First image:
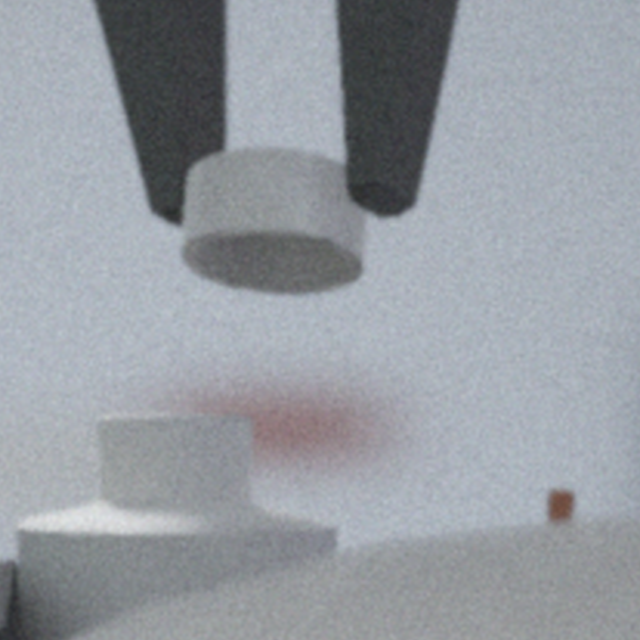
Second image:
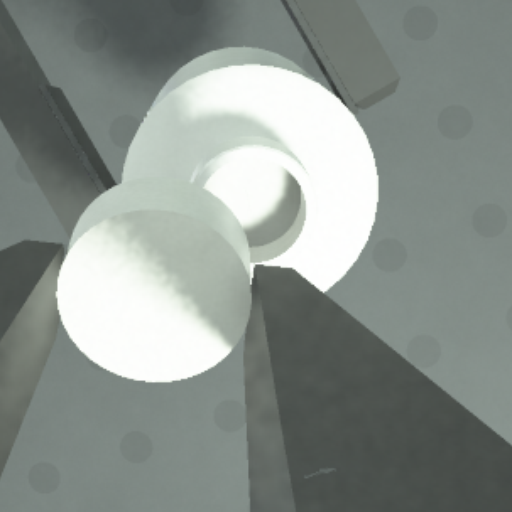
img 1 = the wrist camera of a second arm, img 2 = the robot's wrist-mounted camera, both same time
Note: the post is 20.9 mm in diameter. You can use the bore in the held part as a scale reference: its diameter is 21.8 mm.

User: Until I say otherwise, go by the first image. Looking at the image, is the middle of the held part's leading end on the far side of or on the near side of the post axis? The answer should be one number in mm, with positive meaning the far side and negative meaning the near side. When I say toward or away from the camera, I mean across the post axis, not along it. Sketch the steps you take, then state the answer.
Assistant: Leading end at (272, 265), post at (175, 416)
Gap along the axis ≈ 20.5 mm
Pushed straight on, it lands at (275, 415)
Its miss has a component of 0.9 px to the near side
Scale that way ≈ 0.32 px/mm
Offset = 0.9 / 0.32 = 2.8 mm
Answer: -2.8
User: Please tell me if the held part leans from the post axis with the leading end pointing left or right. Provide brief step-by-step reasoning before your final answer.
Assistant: Leading end at (272, 265)
10 mm back along its center line: (276, 197)
If it were straight, that would be at (270, 193)
The difference has a component of 6.4 px right
At about 7.25 px/mm, that's 6.4 / 7.25 = 0.9 mm
Its rear end leans asin(0.9 / 10) = 5° that way, so its leading end points left
Answer: left
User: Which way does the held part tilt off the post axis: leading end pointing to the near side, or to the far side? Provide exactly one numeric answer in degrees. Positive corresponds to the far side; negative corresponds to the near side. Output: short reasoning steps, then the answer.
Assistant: Leading end at (272, 265)
10 mm back along its center line: (276, 197)
If it were straight, that would be at (270, 193)
The difference has a component of 3.0 px to the far side
At about 1.7 px/mm, that's 3.0 / 1.7 = 1.8 mm
Its rear end leans asin(1.8 / 10) = 10° that way, so its leading end points to the near side
Answer: -10
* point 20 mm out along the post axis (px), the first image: (173, 272)
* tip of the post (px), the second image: (252, 211)
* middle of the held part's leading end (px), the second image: (159, 259)
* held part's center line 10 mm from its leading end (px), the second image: (154, 293)
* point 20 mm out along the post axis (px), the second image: (257, 240)
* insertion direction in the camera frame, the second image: [0.03, -0.21, 0.98]
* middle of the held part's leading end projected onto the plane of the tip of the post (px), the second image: (166, 227)
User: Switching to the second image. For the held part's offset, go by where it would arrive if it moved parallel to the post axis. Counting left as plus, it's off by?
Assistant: 13.6 mm
